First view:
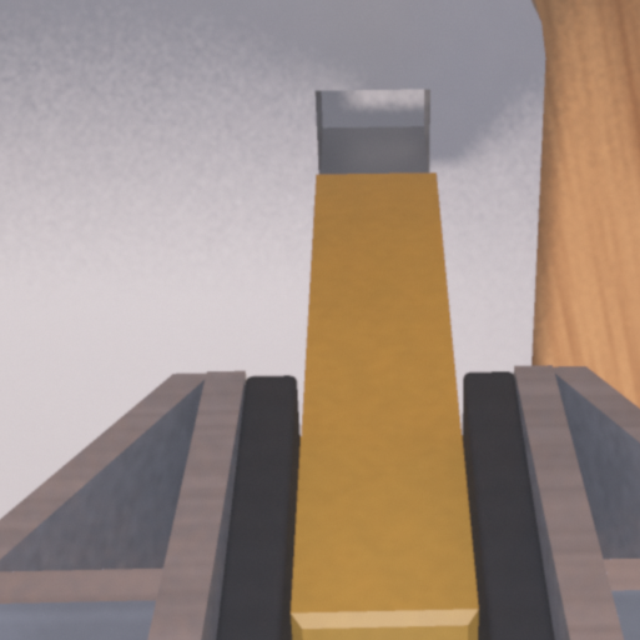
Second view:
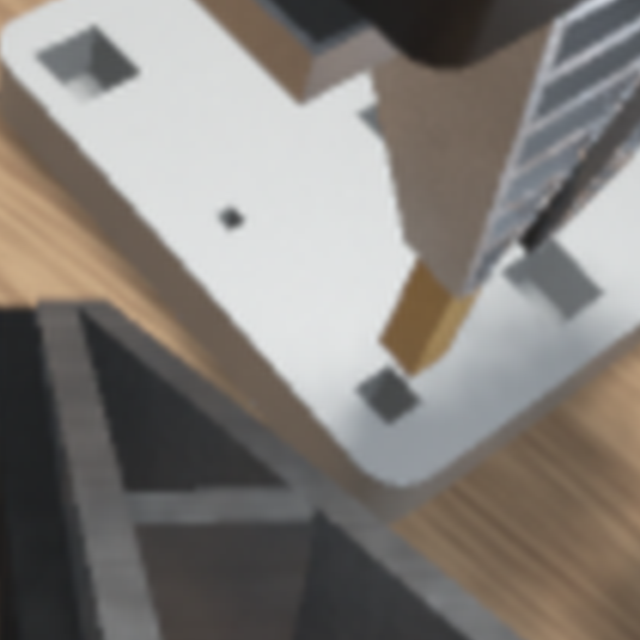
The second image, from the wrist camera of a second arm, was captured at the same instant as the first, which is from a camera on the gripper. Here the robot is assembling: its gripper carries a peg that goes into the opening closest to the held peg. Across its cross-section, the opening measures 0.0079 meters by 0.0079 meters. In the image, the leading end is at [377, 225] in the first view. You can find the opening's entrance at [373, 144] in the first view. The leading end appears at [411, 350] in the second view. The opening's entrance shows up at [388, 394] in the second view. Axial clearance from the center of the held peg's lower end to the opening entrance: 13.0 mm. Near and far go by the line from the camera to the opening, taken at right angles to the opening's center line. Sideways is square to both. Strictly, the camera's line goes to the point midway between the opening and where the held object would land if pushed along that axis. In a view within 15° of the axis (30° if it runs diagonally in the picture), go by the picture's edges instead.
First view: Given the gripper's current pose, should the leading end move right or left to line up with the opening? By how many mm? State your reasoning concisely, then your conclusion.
Leading end at [377, 225], opening at [373, 144]
Gap along the axis ≈ 13.0 mm
Pushed straight in, it lands at [375, 142]
Its miss has a component of 1.8 px right
Scale that way ≈ 14.3 px/mm
Offset = 1.8 / 14.3 = 0.1 mm
=> Left, 0.1 mm
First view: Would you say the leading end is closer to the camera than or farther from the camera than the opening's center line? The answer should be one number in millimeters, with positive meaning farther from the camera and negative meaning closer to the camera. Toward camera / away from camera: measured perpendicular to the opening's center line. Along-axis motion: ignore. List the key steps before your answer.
The first view: leading end at [377, 225], opening at [373, 144]
The second view: leading end at [411, 350], opening at [388, 394]
Let g be the gap along the axis, d the offset away from the first view's camera, and s the offset to the right in the first view
s ≈ 0.1 mm
In the first view it looks 5.0 mm out along the axis: 0.39 g + 0.92 d = 5.0
In the second view it looks 7.2 mm out along the axis: 0.56 g + 0.35 d - 0.75 s = 7.2
Solving: g = 13.1 mm, d = -0.1 mm
=> -0.1
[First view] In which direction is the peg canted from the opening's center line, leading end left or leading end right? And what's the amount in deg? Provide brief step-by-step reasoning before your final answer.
Leading end at [377, 225]
30 mm back along its center line: [382, 508]
If it were straight, that would be at [383, 509]
The difference has a component of 0.9 px left
At about 21.18 px/mm, that's 0.9 / 21.18 = 0.0 mm
Its back end leans asin(0.0 / 30) = 0° that way
=> 0°
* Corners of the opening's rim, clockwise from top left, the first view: [315, 90], [430, 89], [429, 195], [319, 197]
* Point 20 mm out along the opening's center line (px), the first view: [376, 280]
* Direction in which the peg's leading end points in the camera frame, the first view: [-0.03, -0.58, 0.82]
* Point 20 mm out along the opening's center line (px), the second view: [424, 322]
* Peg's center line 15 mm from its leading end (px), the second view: [440, 291]
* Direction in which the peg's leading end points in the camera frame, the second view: [-0.01, 0.49, 0.87]
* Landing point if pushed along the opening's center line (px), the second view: [388, 395]
